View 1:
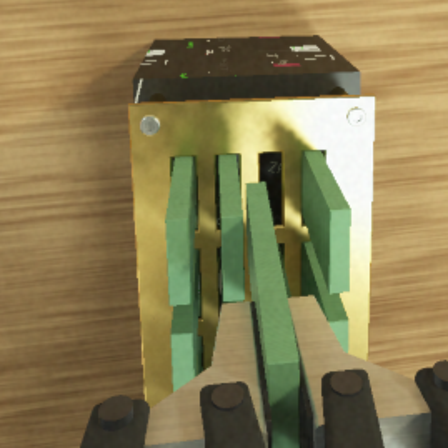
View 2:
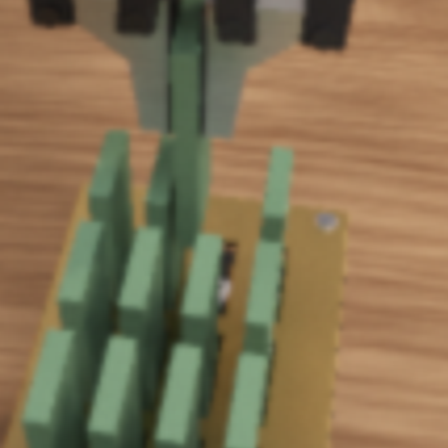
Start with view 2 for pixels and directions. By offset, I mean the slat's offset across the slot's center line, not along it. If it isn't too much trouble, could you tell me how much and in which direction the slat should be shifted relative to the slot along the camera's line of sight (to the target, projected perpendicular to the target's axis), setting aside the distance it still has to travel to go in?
2.0 mm toward the camera

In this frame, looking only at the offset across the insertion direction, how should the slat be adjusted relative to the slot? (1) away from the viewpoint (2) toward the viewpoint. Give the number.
2

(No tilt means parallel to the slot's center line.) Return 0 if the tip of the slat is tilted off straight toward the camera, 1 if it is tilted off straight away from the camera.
1

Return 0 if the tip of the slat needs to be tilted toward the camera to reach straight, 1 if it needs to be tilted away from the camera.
0

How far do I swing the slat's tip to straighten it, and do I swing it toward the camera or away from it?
4°, toward the camera

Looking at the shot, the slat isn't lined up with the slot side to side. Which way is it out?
Left
